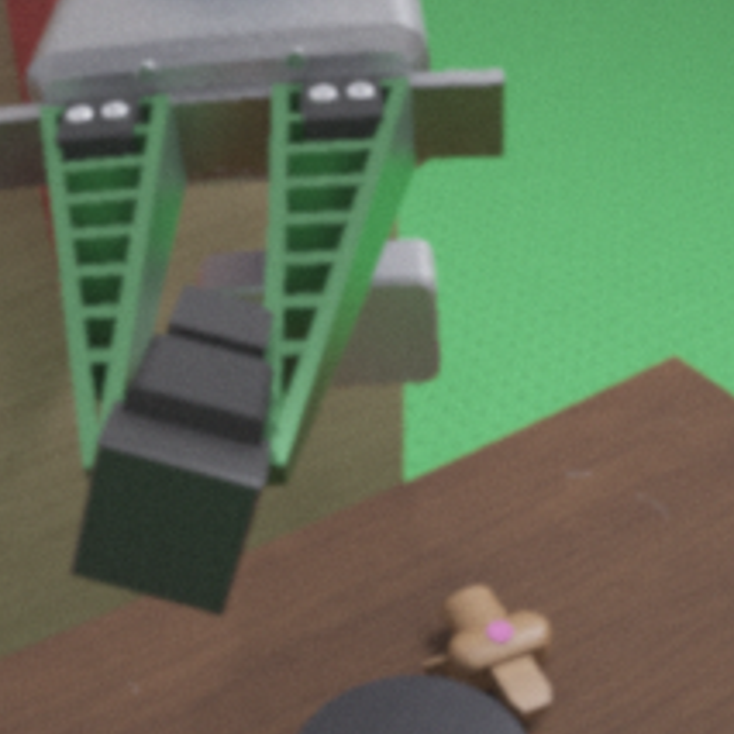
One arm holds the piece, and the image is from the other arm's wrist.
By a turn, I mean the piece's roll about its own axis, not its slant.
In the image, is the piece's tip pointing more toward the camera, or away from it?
toward
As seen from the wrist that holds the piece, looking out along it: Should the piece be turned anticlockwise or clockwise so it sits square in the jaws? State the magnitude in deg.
clockwise, 19 degrees
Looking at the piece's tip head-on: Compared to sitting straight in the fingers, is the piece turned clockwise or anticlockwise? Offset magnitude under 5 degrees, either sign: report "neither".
clockwise
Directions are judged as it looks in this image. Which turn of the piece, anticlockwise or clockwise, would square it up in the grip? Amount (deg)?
anticlockwise, 19 degrees
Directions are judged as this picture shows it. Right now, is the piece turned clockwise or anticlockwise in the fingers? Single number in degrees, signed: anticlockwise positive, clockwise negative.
-19
